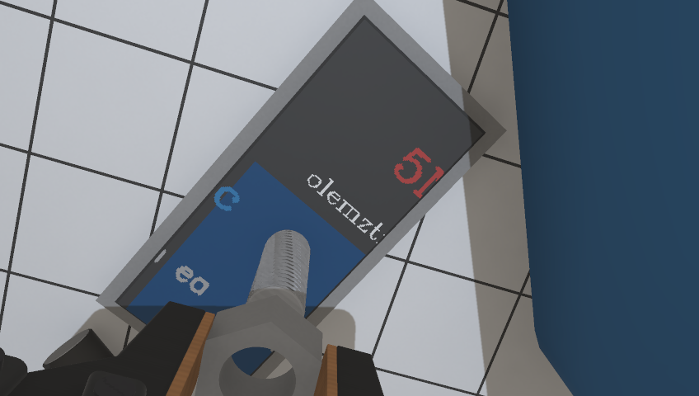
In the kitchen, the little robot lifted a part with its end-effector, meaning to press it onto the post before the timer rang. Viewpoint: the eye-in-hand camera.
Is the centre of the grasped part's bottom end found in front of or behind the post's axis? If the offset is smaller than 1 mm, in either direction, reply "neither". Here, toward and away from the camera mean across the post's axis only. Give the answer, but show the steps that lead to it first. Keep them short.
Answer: Leading end at (264, 348), post at (274, 314)
Gap along the axis ≈ 7.0 mm
Pushed straight on, it lands at (268, 329)
Its miss has a component of 15.6 px away from the viewer
Scale that way ≈ 4.66 px/mm
Offset = 15.6 / 4.66 = 3.3 mm
Answer: Behind
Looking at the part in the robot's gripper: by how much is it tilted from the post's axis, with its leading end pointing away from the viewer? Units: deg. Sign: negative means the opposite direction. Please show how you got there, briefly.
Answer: If it were straight, the part would be seen about 31° from end-on
It's seen about 31° from end-on
Its tail end leans 31 - 31 = 0°
Answer: 0
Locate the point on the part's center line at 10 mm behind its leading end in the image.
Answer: (257, 380)
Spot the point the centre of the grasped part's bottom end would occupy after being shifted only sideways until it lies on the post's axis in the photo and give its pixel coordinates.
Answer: (270, 332)
